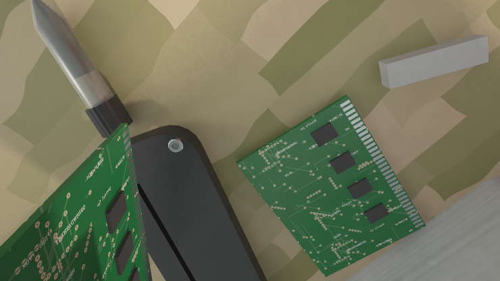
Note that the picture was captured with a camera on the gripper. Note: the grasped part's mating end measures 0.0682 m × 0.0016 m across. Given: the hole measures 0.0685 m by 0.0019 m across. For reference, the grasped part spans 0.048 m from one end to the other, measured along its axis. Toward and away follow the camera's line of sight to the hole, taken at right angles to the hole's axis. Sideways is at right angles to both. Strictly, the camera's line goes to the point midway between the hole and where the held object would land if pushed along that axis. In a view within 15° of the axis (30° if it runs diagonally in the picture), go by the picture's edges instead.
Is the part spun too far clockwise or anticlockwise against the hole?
clockwise

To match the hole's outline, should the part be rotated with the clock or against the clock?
against

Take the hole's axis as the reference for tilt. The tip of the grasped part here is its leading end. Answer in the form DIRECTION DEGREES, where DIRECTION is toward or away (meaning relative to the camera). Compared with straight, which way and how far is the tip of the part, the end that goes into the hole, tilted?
toward 3

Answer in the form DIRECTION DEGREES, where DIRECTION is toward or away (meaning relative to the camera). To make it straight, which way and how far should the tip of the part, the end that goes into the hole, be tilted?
away 3

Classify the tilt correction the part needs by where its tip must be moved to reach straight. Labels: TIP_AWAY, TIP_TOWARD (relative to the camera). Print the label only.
TIP_AWAY

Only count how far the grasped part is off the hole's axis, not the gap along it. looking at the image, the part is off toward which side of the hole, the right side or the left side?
the left side

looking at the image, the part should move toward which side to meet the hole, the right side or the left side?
the right side

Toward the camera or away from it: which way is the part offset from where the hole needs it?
Toward

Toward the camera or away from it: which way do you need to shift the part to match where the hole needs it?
Away

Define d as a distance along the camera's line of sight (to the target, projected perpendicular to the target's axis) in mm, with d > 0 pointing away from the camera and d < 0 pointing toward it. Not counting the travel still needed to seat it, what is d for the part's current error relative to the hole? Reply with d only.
-23.0
